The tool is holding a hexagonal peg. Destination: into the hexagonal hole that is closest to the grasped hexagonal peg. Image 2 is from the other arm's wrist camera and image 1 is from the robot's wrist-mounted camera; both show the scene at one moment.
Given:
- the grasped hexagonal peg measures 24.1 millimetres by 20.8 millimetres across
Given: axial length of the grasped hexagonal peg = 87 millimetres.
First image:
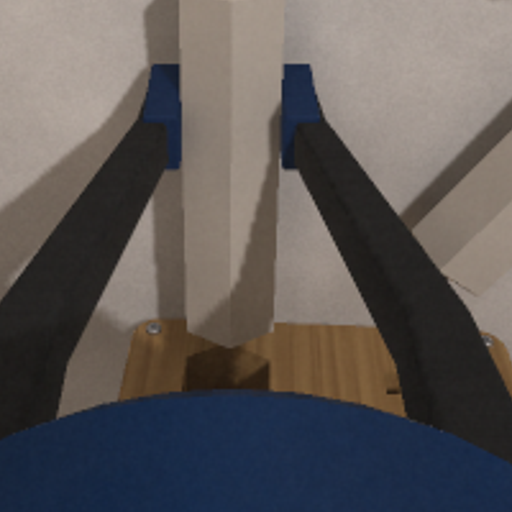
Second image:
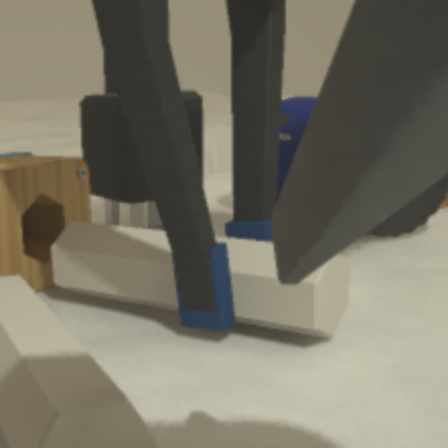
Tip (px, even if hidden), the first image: (229, 316)
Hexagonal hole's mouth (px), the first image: (226, 376)
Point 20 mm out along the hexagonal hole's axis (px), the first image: (226, 312)
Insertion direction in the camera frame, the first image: [0.00, 0.90, 0.44]
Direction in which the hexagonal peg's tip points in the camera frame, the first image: [0.00, 0.90, 0.44]
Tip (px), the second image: (72, 256)
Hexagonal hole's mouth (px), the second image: (44, 229)
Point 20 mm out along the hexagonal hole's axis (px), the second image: (91, 234)
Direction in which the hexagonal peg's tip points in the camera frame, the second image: [-0.76, -0.13, 0.64]
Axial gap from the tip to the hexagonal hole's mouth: 12.0 mm
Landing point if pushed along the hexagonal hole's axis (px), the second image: (44, 252)
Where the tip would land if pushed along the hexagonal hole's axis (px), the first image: (229, 353)
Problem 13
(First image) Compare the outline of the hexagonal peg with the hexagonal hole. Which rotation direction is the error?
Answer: Counterclockwise
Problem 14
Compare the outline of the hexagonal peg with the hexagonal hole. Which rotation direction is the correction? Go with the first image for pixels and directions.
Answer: Clockwise
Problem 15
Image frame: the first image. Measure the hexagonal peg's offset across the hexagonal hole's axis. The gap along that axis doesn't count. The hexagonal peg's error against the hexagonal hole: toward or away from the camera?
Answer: Away
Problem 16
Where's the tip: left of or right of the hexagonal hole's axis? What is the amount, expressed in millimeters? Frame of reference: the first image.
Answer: Right, 0.7 mm
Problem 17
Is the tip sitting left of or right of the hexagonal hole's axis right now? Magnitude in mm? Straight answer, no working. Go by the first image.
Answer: Right, 0.7 mm
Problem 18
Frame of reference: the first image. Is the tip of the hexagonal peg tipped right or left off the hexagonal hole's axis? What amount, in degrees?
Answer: 0.0°
